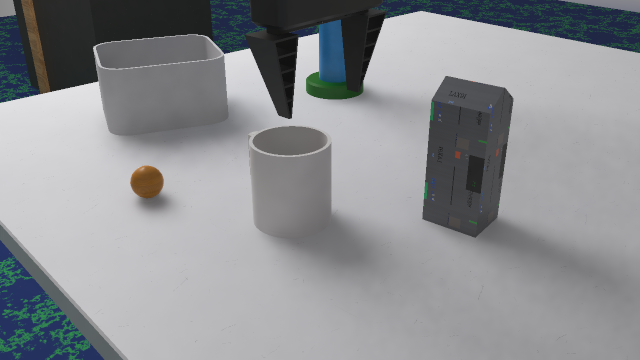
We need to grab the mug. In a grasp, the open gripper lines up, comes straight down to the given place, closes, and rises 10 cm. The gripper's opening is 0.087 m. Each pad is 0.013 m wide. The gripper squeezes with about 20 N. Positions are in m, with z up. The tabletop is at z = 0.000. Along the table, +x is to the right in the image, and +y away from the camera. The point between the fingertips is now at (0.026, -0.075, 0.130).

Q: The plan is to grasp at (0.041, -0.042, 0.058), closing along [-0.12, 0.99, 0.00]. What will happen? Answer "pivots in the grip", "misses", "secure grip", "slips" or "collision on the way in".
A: slips
